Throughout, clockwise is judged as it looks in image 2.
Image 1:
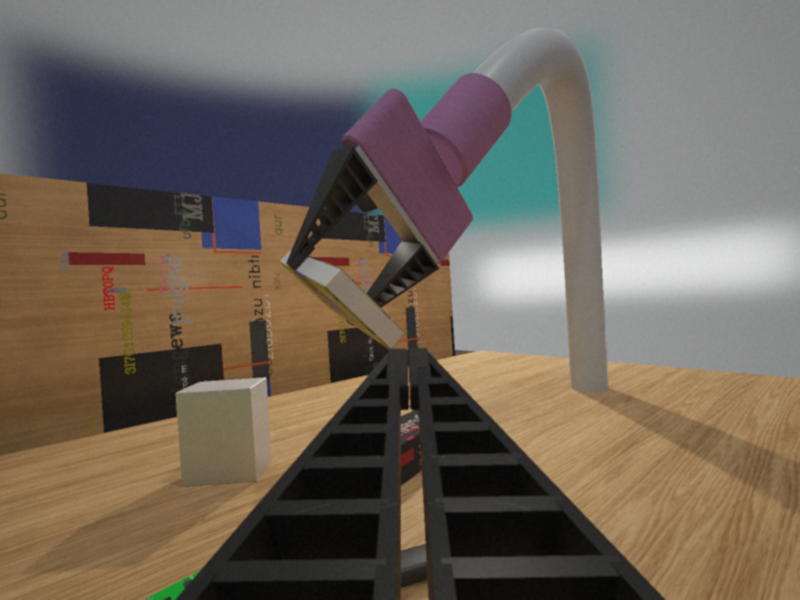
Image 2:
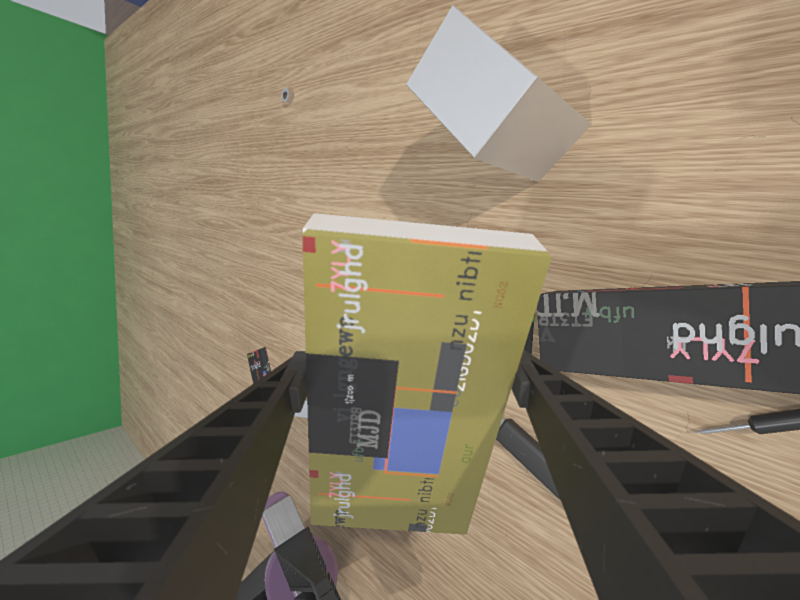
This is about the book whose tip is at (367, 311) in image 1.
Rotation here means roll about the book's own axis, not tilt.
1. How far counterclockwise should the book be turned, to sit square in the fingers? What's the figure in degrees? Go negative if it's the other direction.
0
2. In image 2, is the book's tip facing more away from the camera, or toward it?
Away
